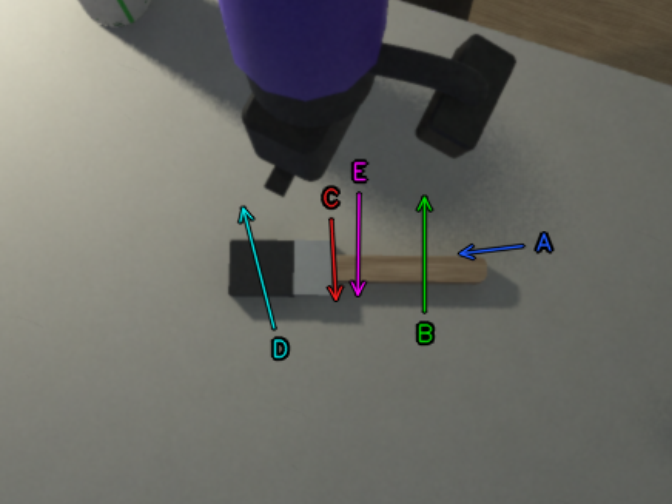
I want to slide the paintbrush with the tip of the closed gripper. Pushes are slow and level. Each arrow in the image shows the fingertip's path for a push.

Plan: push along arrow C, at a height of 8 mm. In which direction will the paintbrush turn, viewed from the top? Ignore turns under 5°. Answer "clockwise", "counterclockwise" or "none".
counterclockwise
